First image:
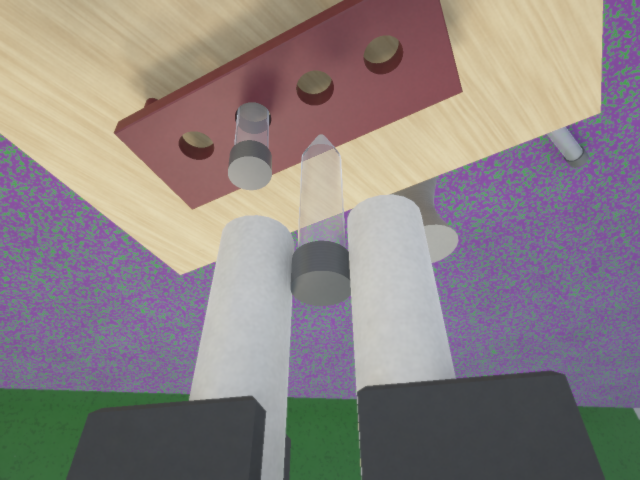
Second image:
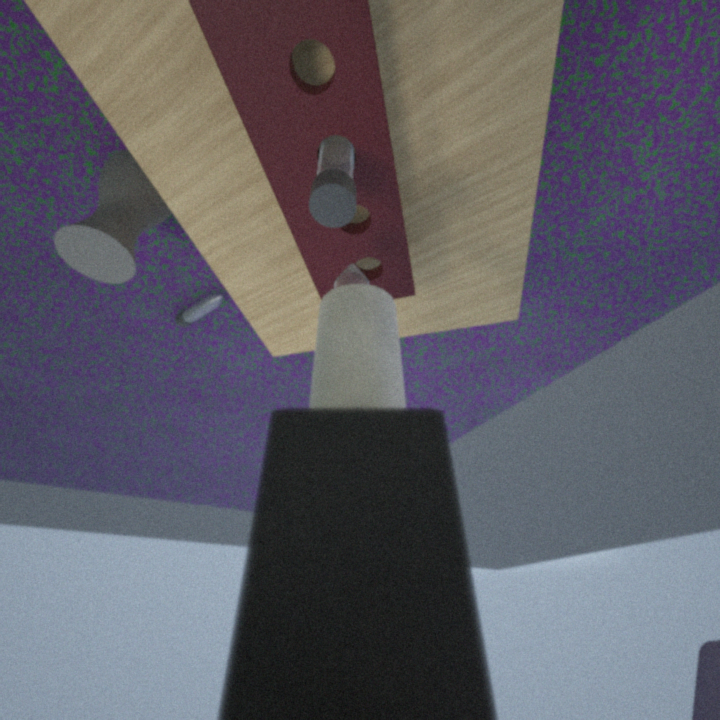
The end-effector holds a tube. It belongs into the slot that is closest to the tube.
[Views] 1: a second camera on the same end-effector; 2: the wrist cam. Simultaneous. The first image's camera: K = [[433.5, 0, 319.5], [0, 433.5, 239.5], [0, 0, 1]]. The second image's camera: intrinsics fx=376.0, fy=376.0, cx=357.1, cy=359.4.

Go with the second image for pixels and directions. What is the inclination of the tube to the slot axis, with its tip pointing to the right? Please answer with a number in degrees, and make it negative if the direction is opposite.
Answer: 0
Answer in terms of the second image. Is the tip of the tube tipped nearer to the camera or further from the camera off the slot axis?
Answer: Further
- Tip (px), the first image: x=321, y=138
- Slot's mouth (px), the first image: x=315, y=88
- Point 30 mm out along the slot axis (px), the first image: x=323, y=157
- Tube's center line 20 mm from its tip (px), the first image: x=321, y=196
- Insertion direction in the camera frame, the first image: [-0.07, -0.75, 0.66]
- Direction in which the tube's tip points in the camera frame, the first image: [0.00, -0.76, 0.65]
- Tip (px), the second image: x=352, y=267
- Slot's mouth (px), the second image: x=354, y=220
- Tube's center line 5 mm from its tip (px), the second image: x=352, y=278
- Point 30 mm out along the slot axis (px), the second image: x=353, y=287
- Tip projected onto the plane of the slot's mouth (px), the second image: x=353, y=220
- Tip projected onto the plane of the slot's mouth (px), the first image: x=315, y=90
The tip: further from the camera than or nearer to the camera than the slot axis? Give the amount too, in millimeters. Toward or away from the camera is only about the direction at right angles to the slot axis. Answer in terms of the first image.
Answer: 0.4 mm further
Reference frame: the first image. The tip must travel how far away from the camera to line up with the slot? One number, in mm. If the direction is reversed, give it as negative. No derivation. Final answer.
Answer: -0.4
